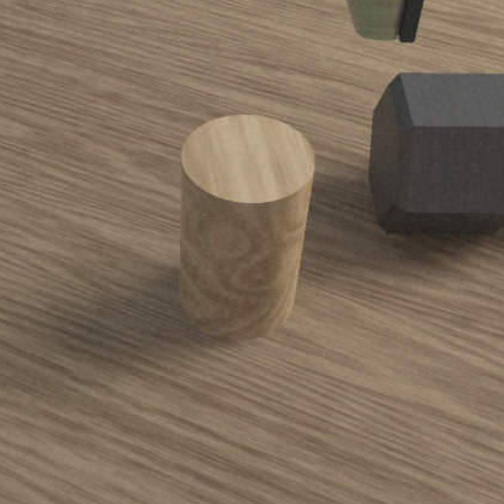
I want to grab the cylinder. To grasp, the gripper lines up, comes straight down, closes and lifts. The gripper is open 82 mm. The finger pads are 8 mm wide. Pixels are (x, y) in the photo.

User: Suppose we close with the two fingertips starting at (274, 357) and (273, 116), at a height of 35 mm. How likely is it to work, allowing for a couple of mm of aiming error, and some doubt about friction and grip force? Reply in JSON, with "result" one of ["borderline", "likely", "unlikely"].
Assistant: {"result": "borderline"}
